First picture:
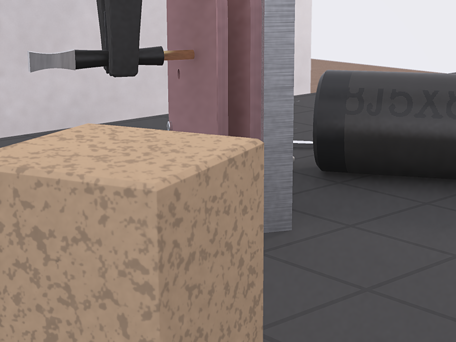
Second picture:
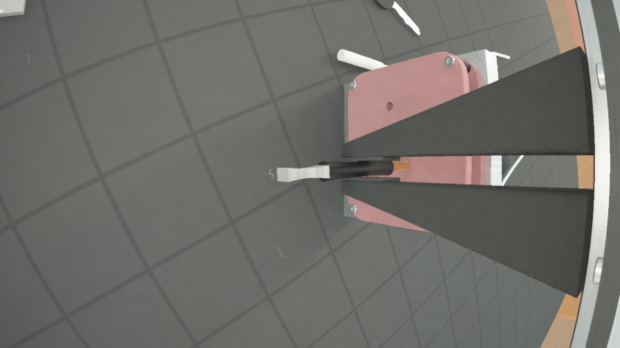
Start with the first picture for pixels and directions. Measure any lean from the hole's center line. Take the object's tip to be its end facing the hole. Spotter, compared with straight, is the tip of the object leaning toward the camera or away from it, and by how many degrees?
Away from the camera, 3°
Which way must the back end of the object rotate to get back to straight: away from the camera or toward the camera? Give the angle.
Away from the camera, 3°
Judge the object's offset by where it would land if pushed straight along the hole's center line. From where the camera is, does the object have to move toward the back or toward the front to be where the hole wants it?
back
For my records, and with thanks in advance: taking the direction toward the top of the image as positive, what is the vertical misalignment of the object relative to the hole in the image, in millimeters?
+7.4 mm
